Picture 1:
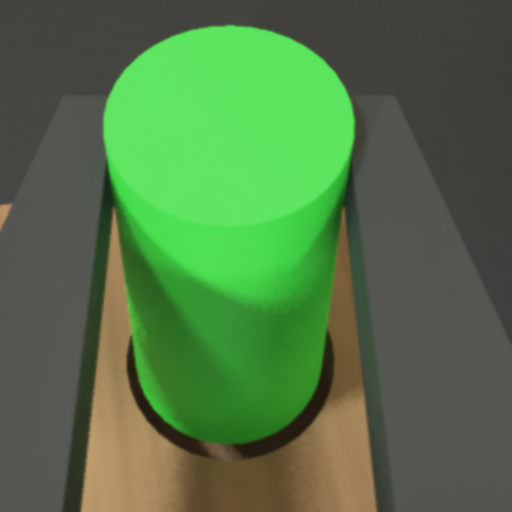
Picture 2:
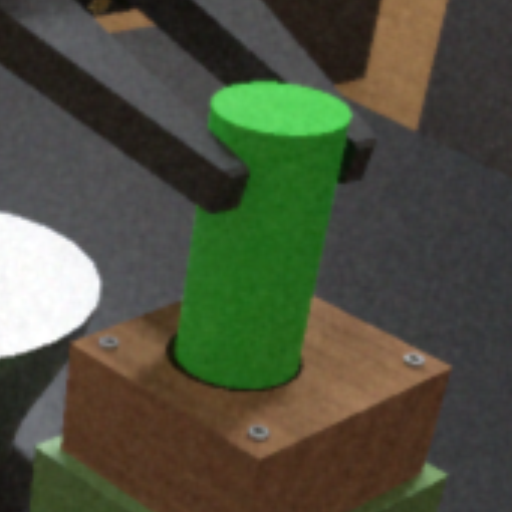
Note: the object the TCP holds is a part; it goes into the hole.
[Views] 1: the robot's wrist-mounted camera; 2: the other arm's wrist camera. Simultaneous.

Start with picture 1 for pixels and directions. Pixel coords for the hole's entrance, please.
(230, 356)
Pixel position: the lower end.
(228, 352)
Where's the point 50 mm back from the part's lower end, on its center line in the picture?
(228, 128)
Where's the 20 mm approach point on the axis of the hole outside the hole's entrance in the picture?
(230, 282)
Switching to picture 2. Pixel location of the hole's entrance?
(234, 355)
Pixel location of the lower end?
(236, 356)
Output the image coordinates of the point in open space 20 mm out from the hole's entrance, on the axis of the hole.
(249, 266)
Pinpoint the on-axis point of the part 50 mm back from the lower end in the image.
(279, 116)
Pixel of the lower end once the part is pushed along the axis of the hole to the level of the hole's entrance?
(236, 356)
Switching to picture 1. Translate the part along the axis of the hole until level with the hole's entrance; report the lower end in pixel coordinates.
(228, 352)
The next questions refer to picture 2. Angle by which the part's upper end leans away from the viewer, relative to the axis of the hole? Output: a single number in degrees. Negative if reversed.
0.0
